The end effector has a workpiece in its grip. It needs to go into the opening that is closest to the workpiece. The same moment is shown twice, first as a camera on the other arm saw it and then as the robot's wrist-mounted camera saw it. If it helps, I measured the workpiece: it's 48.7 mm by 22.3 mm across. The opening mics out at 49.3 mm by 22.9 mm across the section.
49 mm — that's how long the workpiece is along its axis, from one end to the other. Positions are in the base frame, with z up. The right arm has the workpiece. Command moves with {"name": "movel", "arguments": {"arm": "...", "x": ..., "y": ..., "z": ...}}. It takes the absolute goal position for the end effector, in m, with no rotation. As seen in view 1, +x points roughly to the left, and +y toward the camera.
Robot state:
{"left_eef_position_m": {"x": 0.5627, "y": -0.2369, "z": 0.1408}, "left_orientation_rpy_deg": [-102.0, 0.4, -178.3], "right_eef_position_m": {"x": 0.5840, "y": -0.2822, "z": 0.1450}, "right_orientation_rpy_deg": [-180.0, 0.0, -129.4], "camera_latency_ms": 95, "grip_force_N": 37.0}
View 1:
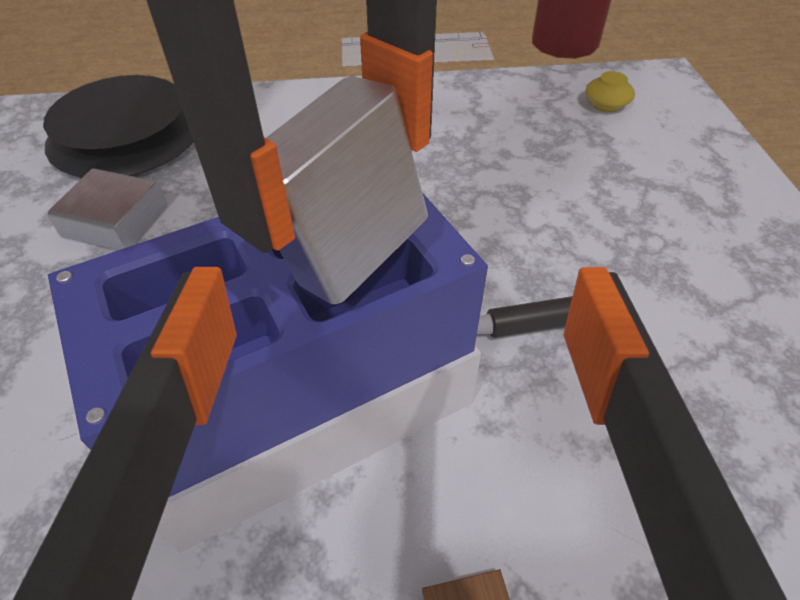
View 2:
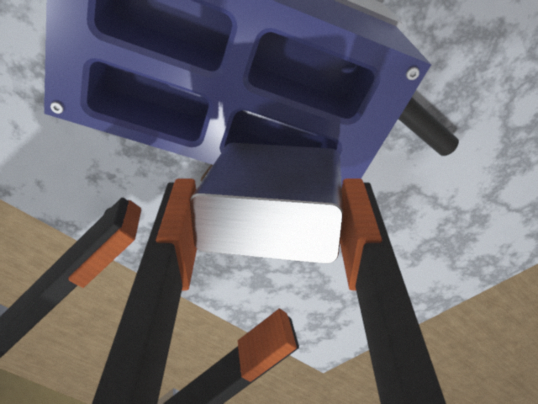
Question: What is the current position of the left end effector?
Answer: {"x": 0.5627, "y": -0.2369, "z": 0.1408}
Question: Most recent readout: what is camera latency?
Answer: 95 ms
